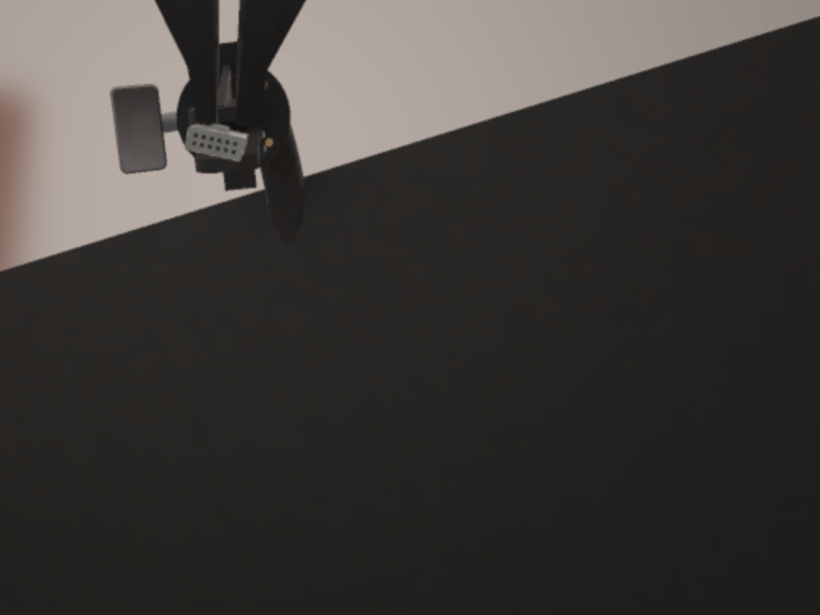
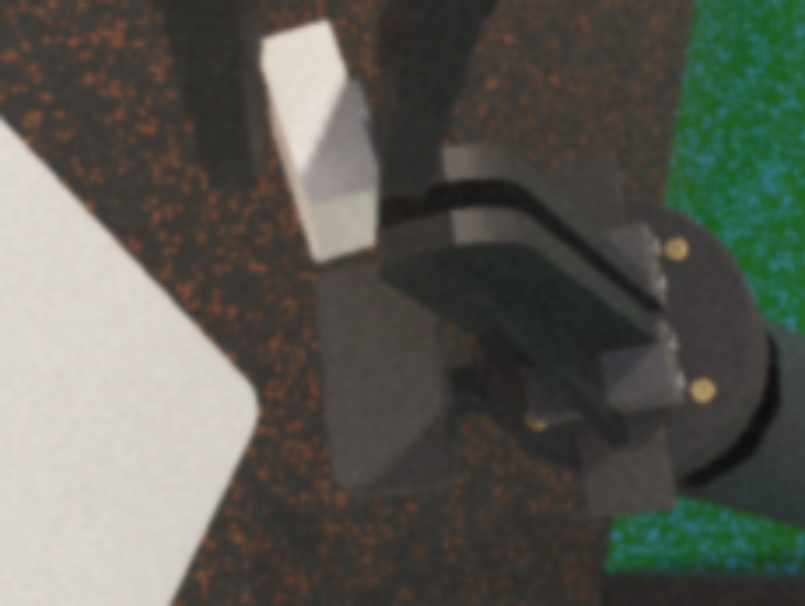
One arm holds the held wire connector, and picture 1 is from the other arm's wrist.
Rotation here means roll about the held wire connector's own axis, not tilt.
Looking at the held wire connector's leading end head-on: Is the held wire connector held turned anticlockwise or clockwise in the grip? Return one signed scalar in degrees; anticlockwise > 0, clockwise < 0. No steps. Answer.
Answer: -19

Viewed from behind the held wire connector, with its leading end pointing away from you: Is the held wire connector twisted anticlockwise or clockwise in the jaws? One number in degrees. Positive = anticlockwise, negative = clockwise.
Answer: 19

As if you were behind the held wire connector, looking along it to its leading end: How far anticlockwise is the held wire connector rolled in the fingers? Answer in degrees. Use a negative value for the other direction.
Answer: 19
